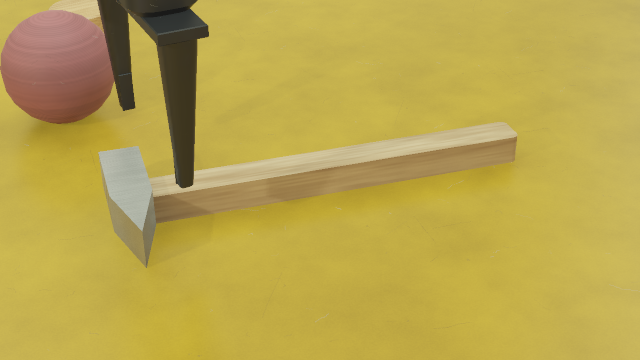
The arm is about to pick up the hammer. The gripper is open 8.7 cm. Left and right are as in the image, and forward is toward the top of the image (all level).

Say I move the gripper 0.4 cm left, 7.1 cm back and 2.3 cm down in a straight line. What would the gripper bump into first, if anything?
The hammer
